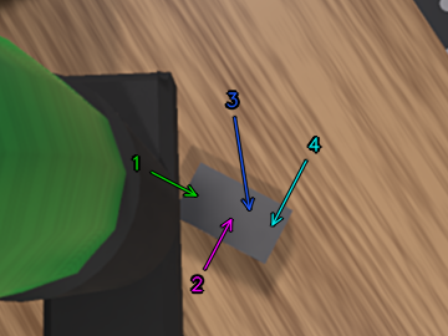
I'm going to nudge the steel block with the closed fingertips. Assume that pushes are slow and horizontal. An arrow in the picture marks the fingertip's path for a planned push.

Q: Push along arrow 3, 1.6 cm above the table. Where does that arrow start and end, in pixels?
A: From (234, 117) to (249, 209)

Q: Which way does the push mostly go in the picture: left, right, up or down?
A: down

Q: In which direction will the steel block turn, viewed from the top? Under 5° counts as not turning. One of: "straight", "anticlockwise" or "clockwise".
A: clockwise
